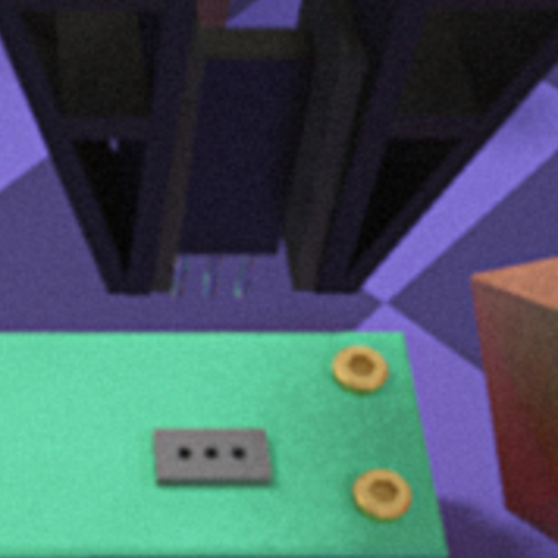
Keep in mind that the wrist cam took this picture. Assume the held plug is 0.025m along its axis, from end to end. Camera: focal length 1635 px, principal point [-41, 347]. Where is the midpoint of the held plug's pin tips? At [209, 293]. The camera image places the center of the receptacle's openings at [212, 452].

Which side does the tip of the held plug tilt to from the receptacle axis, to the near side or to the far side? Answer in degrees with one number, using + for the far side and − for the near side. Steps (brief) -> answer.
Tip at [209, 293]
20 mm back along its center line: [241, 96]
If it were straight, that would be at [244, 117]
The difference has a component of 20.8 px to the far side
At about 10.39 px/mm, that's 20.8 / 10.39 = 2.0 mm
Its top leans asin(2.0 / 20) = 6° that way, so its tip points to the near side
Final answer: -6

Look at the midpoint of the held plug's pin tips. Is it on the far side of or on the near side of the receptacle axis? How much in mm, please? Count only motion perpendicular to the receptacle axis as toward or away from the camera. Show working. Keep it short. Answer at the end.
Tip at [209, 293], receptacle at [212, 452]
Gap along the axis ≈ 28.9 mm
Pushed straight in, it lands at [171, 483]
Its miss has a component of 38.1 px to the near side
Scale that way ≈ 9.01 px/mm
Offset = 38.1 / 9.01 = 4.2 mm
Final answer: Near side, 4.2 mm

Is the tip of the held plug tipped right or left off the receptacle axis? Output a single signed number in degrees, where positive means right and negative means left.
+1
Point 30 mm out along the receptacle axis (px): [258, 252]
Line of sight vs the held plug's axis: 44°
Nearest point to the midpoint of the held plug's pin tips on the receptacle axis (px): [256, 261]
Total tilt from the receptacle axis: 6°
